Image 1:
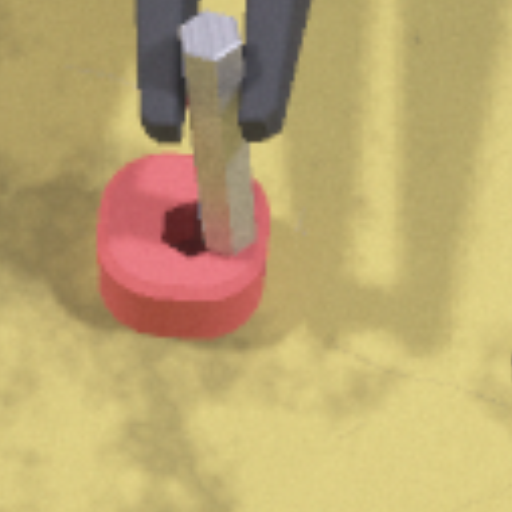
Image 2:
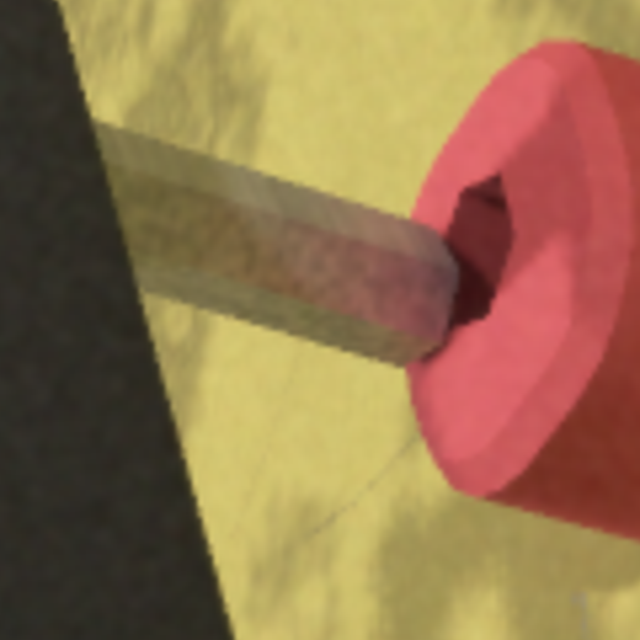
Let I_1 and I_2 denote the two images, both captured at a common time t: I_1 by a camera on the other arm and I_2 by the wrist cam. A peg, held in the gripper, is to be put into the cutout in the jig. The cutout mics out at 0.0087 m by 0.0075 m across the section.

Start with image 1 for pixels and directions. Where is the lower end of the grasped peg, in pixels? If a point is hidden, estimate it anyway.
(228, 233)
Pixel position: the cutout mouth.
(192, 229)
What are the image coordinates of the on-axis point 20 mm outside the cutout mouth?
(196, 144)
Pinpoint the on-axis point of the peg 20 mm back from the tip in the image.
(219, 136)
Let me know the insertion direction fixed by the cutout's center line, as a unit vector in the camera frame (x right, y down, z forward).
[-0.01, 0.46, 0.89]
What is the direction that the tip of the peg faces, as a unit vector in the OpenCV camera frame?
[0.08, 0.54, 0.84]
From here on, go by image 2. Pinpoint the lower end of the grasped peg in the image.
(423, 298)
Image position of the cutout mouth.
(474, 251)
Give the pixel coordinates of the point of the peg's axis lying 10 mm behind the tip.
(263, 249)
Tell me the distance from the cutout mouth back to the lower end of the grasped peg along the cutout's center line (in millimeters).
1
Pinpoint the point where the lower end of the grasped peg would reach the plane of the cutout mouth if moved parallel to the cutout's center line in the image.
(432, 301)
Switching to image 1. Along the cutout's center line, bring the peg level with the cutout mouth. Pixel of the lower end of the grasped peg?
(228, 235)
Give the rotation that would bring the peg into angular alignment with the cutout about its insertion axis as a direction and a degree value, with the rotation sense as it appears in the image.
clockwise 13 deg
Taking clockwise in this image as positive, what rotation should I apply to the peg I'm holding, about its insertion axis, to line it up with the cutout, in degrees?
+13°
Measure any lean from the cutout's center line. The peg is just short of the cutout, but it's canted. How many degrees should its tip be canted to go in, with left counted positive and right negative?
+6°
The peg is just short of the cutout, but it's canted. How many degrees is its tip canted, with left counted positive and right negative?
-6°
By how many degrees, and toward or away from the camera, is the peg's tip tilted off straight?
5 degrees, toward the camera.
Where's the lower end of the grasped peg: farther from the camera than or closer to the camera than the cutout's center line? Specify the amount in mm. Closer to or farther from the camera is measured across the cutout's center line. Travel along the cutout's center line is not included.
1 mm closer
